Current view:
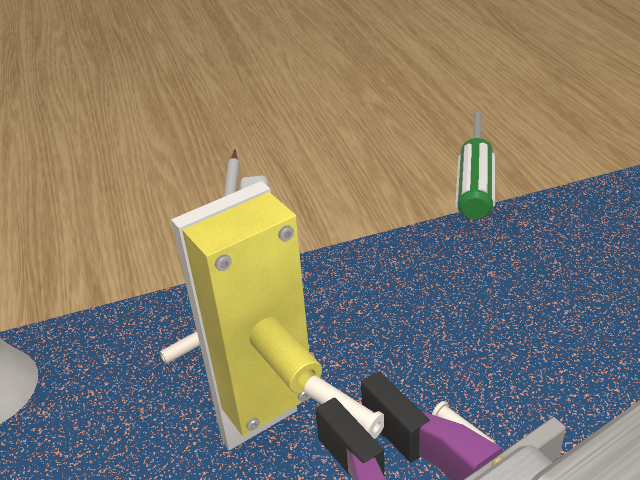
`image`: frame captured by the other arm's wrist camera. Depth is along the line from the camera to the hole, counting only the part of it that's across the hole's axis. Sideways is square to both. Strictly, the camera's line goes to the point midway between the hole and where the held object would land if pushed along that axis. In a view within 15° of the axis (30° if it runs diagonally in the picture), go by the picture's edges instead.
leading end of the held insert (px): (311, 384)
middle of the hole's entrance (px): (306, 378)
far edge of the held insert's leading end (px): (314, 388)
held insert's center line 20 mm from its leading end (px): (351, 411)
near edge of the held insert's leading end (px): (307, 380)
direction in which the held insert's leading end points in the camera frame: [-0.74, -0.38, 0.56]
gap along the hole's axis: 2.9 mm
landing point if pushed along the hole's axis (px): (306, 379)
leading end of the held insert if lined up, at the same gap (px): (311, 382)
